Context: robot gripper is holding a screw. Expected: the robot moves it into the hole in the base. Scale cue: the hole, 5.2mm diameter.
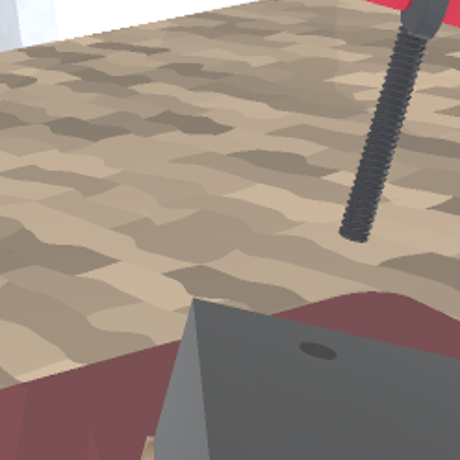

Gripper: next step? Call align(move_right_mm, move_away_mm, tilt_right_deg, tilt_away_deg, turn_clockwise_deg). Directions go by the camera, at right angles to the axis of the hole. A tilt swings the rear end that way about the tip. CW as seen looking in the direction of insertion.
align(0.0, -0.2, 0, 1, 0)
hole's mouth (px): (318, 350)
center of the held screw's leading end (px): (352, 237)
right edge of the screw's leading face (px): (367, 241)
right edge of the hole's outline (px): (337, 356)
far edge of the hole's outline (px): (320, 344)
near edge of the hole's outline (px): (316, 357)
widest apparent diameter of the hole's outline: 41 px
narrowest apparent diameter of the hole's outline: 13 px
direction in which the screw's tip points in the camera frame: [-0.28, 0.91, 0.30]
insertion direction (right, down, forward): [-0.29, 0.91, 0.29]
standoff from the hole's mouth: 15 mm
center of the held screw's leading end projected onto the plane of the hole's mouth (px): (318, 350)
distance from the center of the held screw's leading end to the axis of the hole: 0 mm
